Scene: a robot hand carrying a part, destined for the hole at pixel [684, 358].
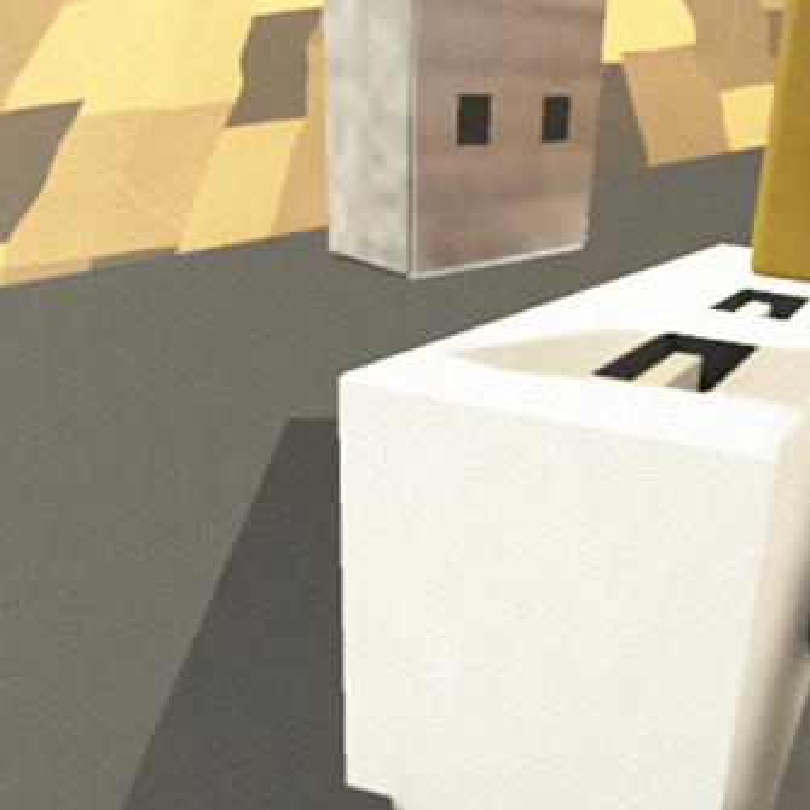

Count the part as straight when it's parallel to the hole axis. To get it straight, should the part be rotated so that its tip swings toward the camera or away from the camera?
Toward the camera

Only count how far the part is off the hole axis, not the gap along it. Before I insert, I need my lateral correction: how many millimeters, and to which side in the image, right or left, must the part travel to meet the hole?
10.0 mm, right

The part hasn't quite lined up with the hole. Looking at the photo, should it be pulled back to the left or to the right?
It should be pulled back to the right.

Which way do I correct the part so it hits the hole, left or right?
right
